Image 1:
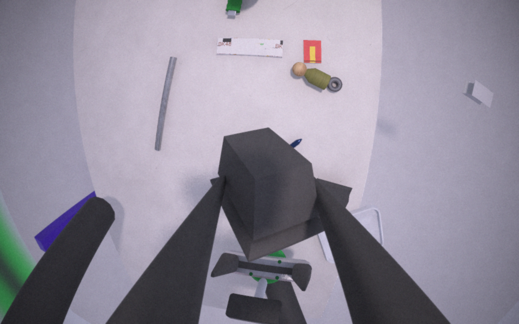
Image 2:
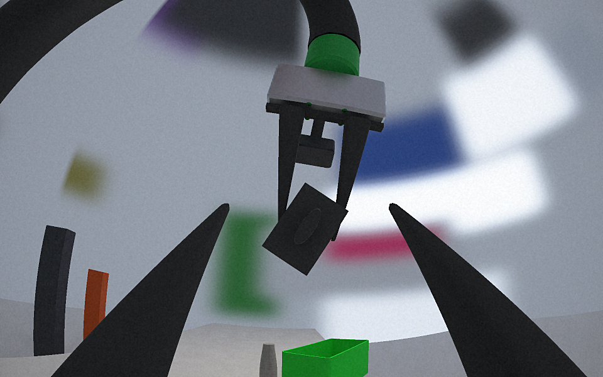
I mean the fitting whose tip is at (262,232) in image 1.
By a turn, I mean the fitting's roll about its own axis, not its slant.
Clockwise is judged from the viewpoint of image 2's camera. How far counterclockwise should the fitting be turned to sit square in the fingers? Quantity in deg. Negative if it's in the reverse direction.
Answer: 24.0
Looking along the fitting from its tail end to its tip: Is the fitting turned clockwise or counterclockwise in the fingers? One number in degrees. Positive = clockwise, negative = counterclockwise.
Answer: -24.0
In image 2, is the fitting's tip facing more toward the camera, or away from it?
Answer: toward
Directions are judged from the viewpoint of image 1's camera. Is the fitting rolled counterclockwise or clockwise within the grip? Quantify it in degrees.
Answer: 24.0° counterclockwise
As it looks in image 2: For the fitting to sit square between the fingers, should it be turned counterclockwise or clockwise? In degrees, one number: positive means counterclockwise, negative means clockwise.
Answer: 24.0
